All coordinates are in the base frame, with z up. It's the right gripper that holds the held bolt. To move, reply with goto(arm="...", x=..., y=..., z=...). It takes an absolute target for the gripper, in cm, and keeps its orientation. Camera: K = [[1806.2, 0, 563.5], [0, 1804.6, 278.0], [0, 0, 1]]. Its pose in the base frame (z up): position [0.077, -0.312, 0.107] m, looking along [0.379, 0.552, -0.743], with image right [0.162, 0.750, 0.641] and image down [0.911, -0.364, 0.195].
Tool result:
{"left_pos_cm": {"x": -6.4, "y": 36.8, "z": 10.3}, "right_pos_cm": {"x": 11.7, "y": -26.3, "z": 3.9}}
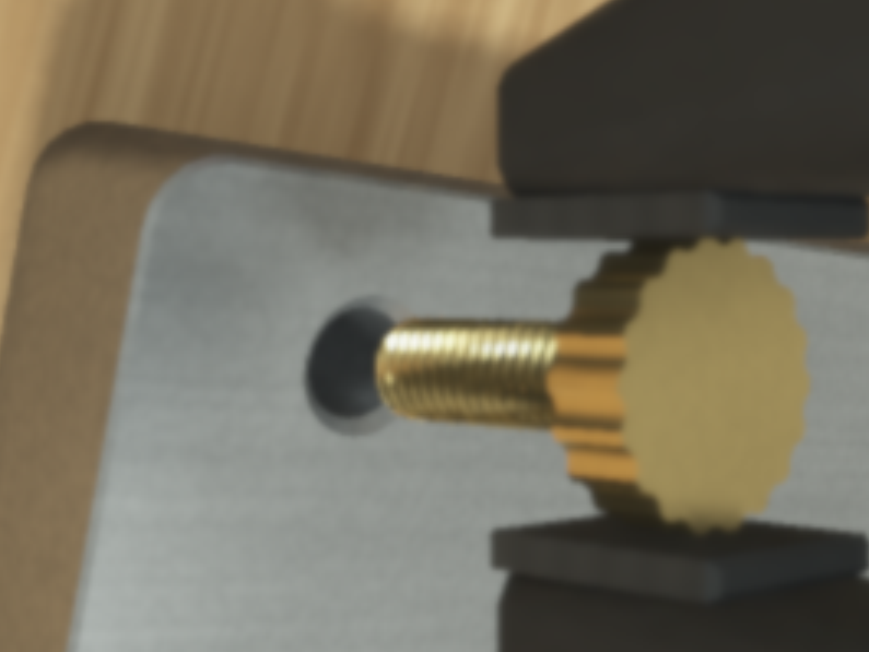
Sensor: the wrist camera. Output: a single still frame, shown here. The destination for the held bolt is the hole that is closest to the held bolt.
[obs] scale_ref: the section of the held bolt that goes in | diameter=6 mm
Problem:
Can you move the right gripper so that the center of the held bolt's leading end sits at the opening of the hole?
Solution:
goto(arm="right", x=12.1, y=-26.0, z=2.9)

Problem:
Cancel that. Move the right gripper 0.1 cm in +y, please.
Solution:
goto(arm="right", x=11.7, y=-26.2, z=3.9)
